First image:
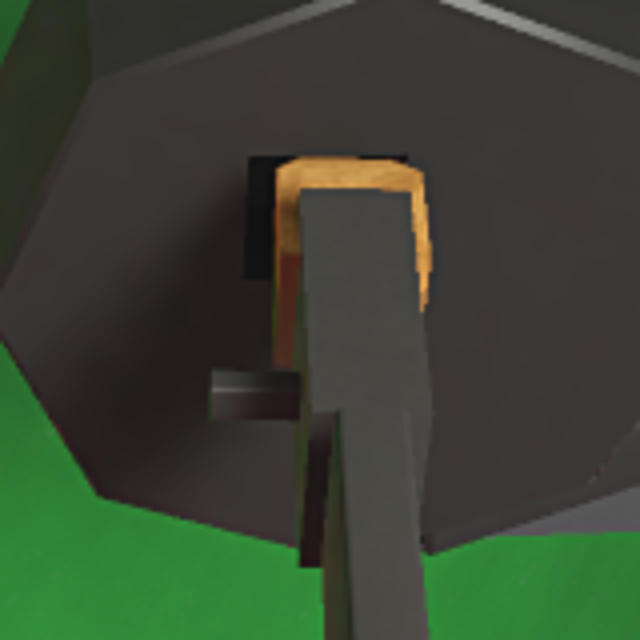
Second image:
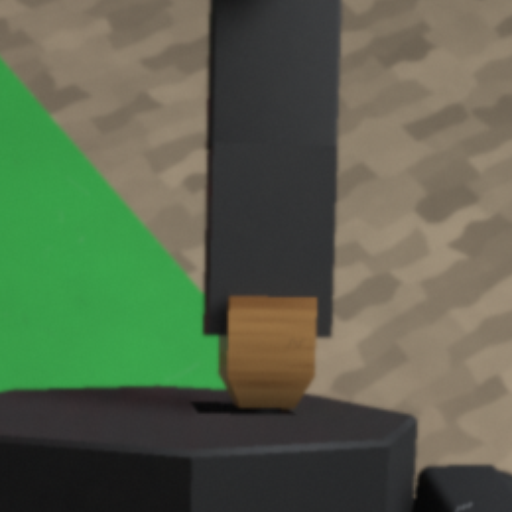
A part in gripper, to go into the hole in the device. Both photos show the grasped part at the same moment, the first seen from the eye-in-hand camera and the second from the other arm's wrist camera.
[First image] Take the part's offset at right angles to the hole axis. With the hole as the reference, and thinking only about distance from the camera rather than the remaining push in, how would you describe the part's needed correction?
Further from the camera
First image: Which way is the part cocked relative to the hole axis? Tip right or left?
Right
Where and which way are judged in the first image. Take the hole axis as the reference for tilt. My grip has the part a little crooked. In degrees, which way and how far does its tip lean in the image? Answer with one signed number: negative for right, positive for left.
-3.4°
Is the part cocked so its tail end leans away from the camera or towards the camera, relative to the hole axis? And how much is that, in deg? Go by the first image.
Towards, 0.7 deg
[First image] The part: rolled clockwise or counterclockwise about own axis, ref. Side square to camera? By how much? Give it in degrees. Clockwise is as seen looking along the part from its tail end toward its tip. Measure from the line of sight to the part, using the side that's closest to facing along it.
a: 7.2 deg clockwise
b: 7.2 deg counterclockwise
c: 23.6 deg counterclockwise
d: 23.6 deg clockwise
a
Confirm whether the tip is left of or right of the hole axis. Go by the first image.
Right
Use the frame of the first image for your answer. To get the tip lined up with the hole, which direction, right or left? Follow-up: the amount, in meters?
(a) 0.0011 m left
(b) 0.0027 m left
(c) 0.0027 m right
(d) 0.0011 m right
a
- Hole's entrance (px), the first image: (323, 218)
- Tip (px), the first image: (342, 194)
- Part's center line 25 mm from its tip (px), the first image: (369, 579)
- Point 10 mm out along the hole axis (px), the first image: (345, 358)
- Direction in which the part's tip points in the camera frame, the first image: [-0.04, -0.76, 0.65]
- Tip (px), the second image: (263, 406)
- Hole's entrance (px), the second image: (240, 408)
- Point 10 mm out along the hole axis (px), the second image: (245, 282)
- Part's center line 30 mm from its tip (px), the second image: (274, 18)
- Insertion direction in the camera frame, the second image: [-0.02, 0.99, 0.14]
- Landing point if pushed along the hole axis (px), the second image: (263, 409)
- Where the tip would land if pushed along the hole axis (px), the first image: (341, 190)
